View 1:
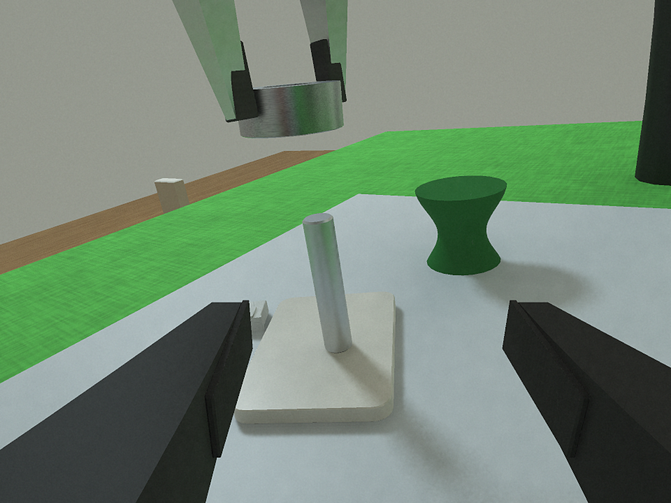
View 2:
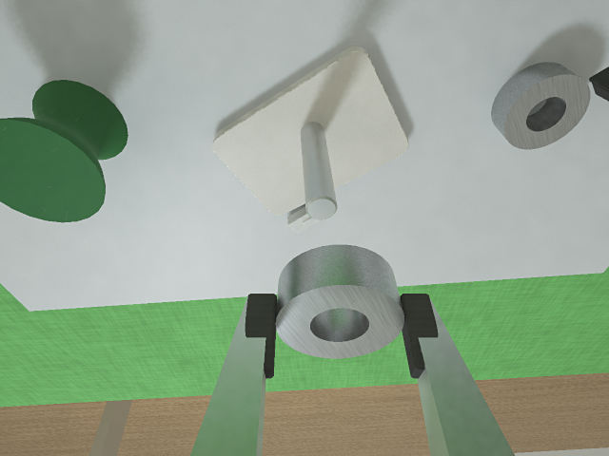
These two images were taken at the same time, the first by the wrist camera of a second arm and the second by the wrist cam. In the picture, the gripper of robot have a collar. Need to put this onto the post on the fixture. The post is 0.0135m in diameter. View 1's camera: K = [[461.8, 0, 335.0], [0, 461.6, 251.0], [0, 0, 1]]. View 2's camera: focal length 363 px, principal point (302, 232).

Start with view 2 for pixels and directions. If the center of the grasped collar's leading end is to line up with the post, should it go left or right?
left

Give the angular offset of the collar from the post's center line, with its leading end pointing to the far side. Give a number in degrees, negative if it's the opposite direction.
2.7

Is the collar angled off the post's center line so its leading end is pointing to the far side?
yes

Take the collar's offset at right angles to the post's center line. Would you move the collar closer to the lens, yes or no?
Yes
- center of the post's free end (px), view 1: (317, 217)
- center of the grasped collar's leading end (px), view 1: (292, 129)
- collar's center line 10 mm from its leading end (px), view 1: (289, 103)
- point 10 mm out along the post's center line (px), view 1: (313, 194)
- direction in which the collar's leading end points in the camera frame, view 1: [0.08, 0.93, 0.37]
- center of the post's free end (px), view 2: (321, 209)
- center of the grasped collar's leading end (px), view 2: (336, 285)
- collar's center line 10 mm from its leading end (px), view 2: (338, 308)
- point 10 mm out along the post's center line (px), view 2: (323, 225)
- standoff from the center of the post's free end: 37.4 mm
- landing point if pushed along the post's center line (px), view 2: (326, 215)
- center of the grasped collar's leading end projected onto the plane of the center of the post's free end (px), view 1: (307, 218)

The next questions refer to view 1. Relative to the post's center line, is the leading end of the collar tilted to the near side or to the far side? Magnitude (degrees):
0.0°

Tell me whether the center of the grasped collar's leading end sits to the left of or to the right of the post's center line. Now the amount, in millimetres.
4.1 mm left

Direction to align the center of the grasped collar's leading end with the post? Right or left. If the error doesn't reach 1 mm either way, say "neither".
right
